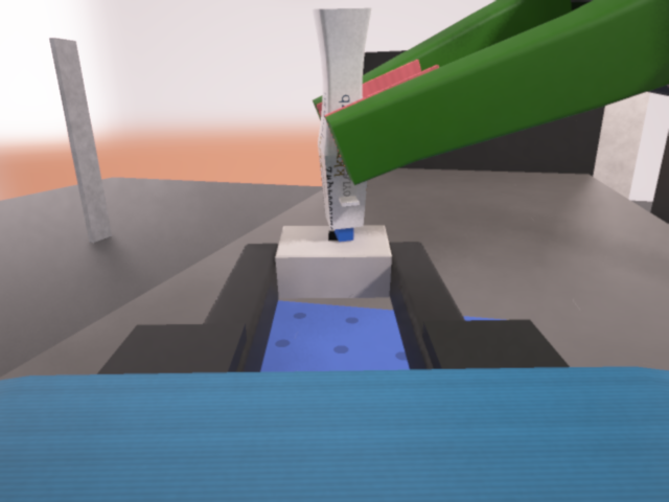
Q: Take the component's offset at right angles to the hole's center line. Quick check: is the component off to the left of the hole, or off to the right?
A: It's off to the right.

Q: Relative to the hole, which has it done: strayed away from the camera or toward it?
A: toward

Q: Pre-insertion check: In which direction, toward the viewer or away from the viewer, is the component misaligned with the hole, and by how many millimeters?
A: Toward the viewer, 1.7 mm

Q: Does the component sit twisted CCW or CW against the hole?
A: It sits twisted 11° CCW.

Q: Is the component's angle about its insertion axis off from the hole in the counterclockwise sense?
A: Yes.
